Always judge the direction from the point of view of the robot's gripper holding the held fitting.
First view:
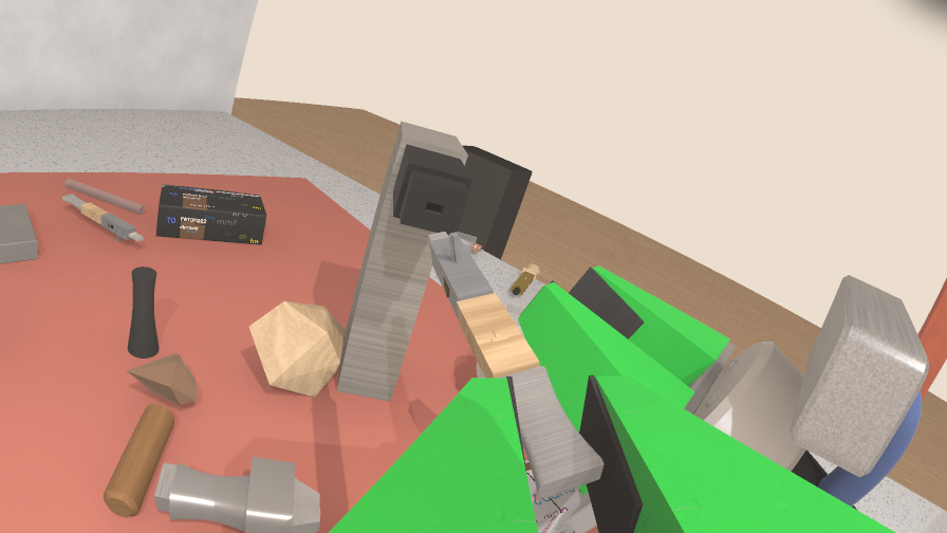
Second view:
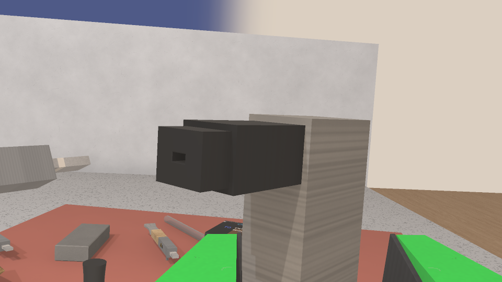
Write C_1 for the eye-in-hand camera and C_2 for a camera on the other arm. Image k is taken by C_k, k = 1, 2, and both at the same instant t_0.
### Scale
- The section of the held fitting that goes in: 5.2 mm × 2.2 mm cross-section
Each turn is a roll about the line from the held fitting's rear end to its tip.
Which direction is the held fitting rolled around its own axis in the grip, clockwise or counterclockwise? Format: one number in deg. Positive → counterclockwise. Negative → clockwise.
6.9
